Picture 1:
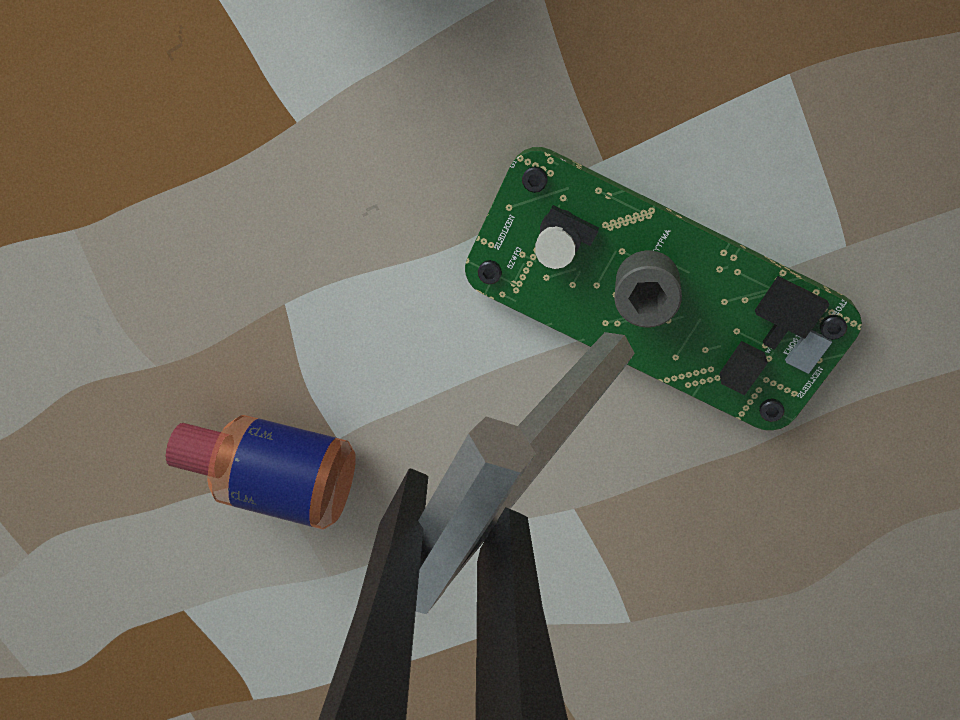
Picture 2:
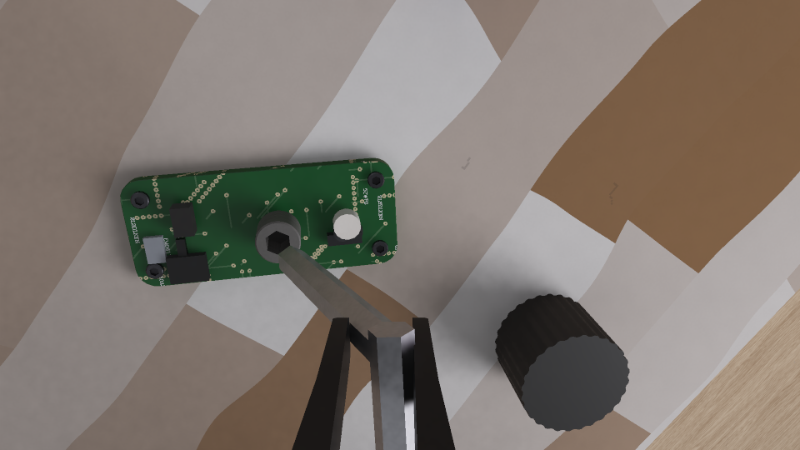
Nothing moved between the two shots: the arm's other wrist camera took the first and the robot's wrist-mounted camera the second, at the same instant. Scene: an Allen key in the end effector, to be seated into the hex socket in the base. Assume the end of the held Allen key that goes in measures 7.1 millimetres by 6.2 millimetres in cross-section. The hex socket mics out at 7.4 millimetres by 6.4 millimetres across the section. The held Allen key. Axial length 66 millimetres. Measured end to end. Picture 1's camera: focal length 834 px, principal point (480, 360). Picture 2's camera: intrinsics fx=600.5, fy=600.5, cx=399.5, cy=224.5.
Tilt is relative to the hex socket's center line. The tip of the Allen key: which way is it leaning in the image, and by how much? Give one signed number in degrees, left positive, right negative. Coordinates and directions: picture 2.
14°

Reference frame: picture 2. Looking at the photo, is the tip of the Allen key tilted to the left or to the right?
To the left.

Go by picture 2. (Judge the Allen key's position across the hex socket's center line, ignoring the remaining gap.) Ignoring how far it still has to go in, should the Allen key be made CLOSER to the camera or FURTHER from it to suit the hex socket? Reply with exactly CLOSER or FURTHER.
FURTHER

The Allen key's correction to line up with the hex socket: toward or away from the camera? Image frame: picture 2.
Away

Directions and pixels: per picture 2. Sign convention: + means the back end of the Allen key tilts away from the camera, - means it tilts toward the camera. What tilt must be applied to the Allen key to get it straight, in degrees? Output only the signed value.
+11

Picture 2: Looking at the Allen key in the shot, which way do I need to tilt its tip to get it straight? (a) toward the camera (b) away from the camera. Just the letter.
a

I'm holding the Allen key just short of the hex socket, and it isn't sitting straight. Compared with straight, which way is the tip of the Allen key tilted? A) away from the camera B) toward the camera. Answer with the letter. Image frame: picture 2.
A

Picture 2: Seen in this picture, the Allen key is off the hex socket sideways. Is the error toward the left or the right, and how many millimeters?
Toward the right, 4 mm
